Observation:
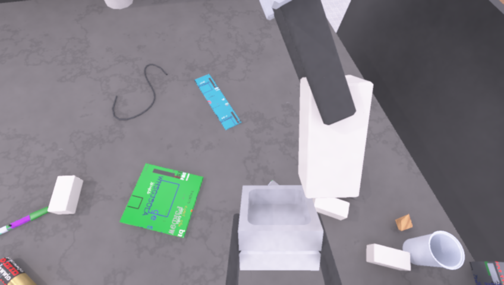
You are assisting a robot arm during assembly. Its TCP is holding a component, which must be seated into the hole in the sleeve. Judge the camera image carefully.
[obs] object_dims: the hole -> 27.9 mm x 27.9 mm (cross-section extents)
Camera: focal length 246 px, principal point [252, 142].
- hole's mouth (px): [277, 205]
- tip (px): [325, 184]
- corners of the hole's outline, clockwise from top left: [249, 189], [301, 188], [312, 225], [247, 225]
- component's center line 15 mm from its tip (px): [327, 155]
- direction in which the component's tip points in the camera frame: [0.05, 0.93, 0.37]
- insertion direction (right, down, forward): [0.02, 0.93, 0.37]
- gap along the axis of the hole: 11 mm
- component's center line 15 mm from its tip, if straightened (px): [328, 155]
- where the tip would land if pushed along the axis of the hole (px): [323, 205]
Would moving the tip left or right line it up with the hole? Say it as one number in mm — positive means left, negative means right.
21
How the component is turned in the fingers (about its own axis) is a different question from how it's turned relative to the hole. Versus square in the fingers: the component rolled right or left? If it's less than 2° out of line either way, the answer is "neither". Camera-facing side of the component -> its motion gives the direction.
neither
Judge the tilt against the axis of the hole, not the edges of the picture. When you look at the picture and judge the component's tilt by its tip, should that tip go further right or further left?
The tip should go further left.
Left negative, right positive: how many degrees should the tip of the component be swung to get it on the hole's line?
-2°
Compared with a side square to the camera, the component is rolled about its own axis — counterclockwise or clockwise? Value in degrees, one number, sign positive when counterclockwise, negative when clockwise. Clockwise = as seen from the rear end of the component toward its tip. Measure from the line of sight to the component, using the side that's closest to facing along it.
16
